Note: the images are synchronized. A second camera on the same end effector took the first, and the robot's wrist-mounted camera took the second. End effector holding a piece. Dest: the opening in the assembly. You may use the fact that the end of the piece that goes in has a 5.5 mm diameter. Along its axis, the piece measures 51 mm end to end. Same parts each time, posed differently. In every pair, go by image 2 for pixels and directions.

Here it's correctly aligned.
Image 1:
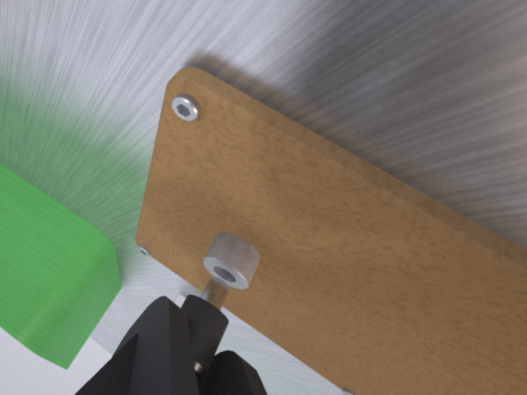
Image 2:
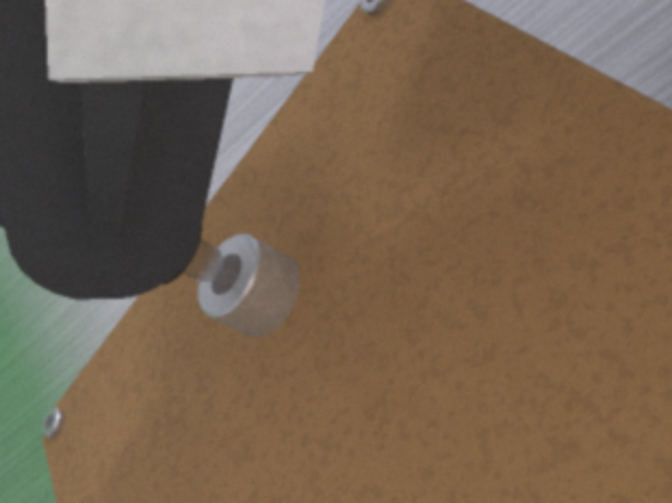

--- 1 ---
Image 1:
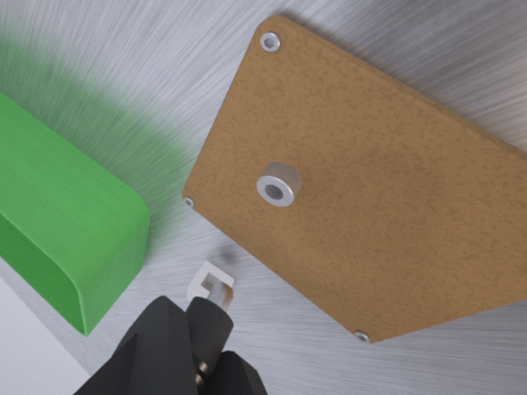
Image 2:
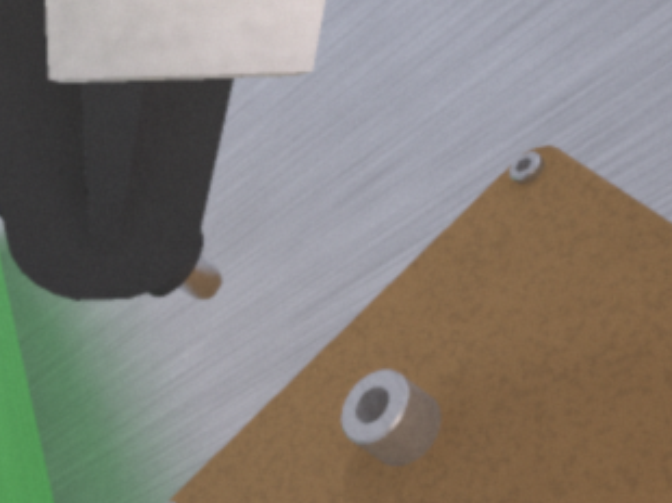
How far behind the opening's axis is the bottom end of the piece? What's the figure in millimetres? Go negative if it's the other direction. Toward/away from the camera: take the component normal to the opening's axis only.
-2.1

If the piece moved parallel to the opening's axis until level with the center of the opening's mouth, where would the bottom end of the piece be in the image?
(381, 407)
